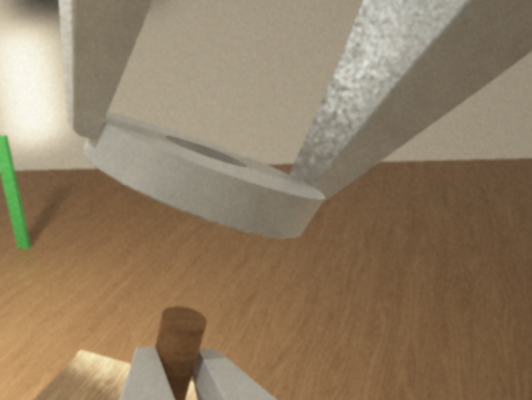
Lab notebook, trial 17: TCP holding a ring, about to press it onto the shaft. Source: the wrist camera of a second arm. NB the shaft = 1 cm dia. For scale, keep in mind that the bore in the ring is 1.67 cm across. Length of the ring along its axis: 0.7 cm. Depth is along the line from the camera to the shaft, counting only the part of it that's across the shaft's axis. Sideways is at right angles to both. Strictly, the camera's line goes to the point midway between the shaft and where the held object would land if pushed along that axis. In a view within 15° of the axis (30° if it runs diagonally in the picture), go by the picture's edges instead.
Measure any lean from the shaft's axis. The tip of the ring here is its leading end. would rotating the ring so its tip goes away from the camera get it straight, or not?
yes
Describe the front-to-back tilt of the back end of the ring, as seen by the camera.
Leaning away from the camera
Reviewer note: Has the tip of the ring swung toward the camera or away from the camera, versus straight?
The tip has swung 7° toward the camera.
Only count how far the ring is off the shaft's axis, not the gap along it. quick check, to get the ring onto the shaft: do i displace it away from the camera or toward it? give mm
toward the camera, 2.2 mm
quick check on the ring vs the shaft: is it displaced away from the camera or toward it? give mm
away from the camera, 2.2 mm
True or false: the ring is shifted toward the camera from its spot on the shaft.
False
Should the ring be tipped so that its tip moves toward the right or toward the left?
Its tip should move toward the right.
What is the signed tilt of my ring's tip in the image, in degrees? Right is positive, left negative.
-14°
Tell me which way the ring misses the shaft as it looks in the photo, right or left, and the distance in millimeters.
Left, 5.1 millimeters
